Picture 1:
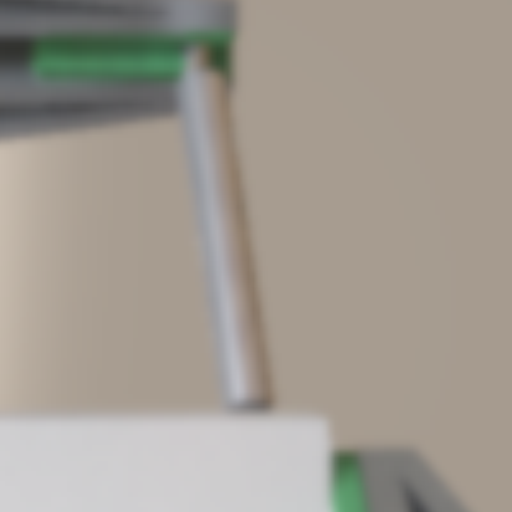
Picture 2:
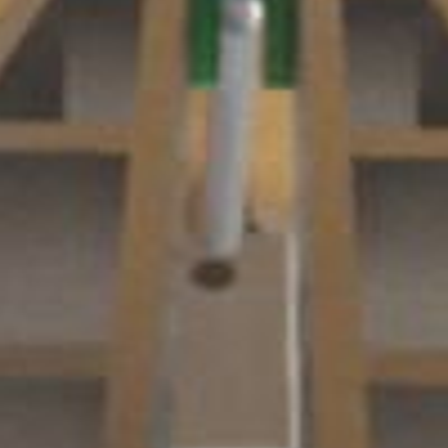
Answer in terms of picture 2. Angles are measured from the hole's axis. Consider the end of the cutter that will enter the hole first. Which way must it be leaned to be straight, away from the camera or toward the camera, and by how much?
Toward the camera, 6.9°

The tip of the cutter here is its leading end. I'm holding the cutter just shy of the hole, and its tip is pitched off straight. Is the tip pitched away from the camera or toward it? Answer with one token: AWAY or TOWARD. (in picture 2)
AWAY

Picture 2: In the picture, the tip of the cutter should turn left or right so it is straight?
right

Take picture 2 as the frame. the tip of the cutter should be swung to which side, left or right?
right

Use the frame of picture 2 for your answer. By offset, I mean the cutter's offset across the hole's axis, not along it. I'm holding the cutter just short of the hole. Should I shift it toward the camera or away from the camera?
I should shift it toward the camera.

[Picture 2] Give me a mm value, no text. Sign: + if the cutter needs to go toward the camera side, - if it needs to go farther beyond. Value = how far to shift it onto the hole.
1.5
